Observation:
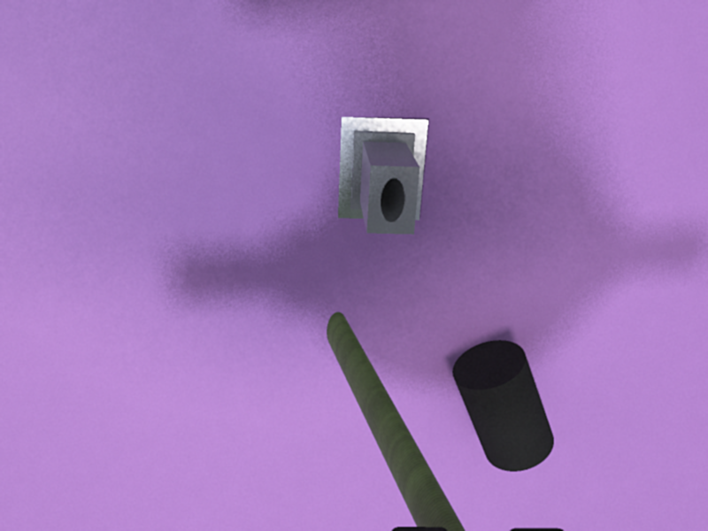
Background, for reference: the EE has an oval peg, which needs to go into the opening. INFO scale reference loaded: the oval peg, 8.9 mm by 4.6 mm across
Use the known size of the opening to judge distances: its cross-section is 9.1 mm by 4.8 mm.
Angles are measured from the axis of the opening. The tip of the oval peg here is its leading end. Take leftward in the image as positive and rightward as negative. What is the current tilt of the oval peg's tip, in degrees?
12°
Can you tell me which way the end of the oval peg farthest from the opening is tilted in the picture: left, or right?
Right
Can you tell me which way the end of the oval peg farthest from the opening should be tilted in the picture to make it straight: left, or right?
Left
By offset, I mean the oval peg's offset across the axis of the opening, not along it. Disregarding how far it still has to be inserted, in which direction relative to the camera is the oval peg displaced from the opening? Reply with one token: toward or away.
away
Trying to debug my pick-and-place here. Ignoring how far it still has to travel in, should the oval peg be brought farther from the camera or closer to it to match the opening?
Closer
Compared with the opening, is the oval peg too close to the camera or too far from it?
Too far
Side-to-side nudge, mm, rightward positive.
15.8 mm
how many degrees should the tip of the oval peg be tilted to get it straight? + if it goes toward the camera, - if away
-3°
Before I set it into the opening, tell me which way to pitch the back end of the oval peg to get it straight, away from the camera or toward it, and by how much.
Toward the camera by 3°
